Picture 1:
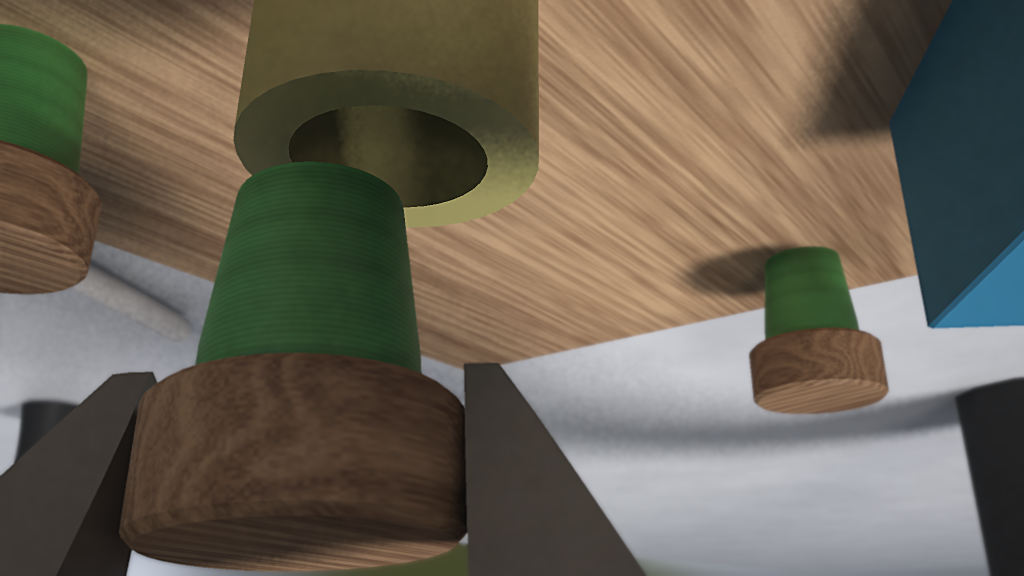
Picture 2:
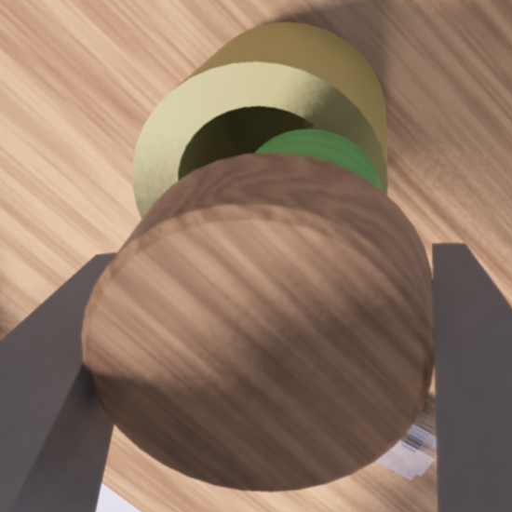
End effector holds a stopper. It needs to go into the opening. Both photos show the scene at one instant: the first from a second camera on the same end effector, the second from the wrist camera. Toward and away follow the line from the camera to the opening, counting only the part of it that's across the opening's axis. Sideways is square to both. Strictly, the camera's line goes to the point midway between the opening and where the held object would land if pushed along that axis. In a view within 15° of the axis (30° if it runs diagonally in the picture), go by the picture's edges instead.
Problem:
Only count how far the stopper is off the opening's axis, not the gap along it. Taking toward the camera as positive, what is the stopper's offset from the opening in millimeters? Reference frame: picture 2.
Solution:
3.2 mm
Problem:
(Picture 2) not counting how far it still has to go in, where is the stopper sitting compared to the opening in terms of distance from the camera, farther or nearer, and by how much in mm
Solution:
nearer, 3.2 mm
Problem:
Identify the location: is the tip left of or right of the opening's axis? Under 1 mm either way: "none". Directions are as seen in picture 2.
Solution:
right
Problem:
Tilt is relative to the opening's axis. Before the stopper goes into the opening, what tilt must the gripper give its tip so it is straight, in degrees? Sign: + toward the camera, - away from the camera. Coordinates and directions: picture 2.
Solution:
-5°
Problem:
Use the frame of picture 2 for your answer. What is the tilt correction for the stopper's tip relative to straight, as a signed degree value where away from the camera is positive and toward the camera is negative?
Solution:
+5°
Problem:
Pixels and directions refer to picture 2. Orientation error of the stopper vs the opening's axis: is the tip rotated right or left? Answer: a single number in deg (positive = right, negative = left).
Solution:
+1
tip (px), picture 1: [321, 208]
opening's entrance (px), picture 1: [389, 161]
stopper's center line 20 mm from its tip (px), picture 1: [311, 370]
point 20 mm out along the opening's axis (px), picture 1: [378, 320]
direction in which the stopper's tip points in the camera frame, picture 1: [-0.05, -0.89, 0.44]
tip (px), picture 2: [312, 194]
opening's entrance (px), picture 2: [262, 185]
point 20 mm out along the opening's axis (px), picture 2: [239, 240]
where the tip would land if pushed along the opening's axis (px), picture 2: [316, 179]
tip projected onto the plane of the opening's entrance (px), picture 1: [326, 162]
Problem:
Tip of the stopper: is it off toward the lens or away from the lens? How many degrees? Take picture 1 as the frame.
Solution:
Away from the lens, 5°
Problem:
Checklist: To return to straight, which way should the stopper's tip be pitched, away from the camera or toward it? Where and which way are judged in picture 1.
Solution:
The tip should be pitched 5° toward the camera.
